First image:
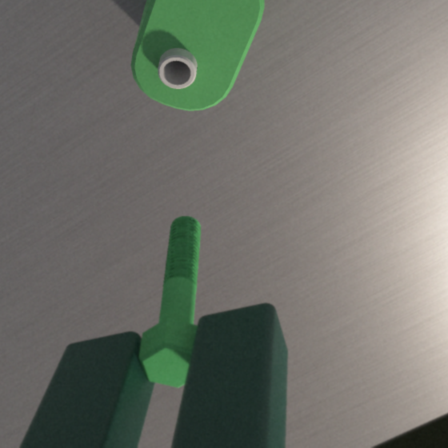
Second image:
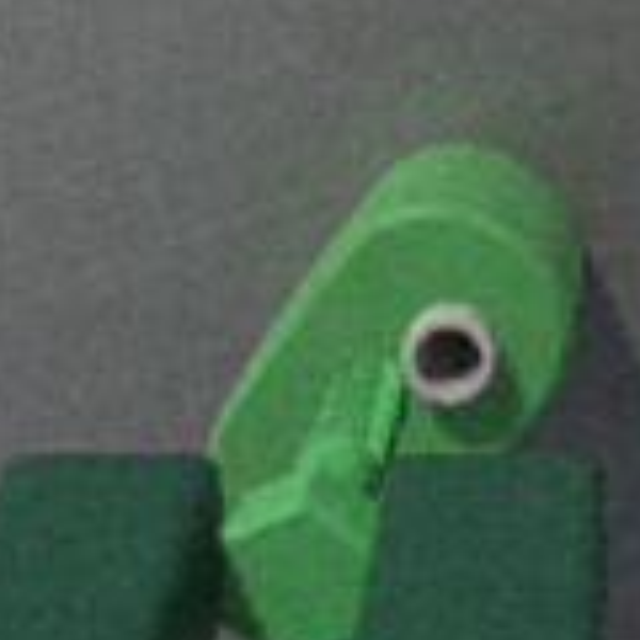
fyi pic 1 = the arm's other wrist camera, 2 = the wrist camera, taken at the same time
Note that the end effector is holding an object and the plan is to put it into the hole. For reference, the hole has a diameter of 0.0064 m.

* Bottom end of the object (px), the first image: [185, 226]
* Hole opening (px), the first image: [176, 72]
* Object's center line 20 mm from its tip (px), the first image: [178, 300]
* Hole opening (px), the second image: [448, 360]
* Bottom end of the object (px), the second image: [371, 392]
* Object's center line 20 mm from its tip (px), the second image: [332, 491]
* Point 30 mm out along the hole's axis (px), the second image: [413, 474]
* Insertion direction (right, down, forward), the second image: [0.00, -0.14, 0.99]
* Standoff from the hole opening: 43.4 mm
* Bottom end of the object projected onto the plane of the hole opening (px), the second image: [430, 243]
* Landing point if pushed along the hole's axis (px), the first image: [197, 111]
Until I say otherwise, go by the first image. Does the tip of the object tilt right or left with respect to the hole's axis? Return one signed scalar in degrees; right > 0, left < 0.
0
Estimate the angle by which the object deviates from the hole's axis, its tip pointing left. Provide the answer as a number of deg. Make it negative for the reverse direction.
0
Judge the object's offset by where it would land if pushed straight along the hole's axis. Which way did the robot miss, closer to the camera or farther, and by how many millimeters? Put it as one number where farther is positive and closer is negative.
+9.6 mm
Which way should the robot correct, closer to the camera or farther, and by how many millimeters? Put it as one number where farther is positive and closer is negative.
-9.6 mm
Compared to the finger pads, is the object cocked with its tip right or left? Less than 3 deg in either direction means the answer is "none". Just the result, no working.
none
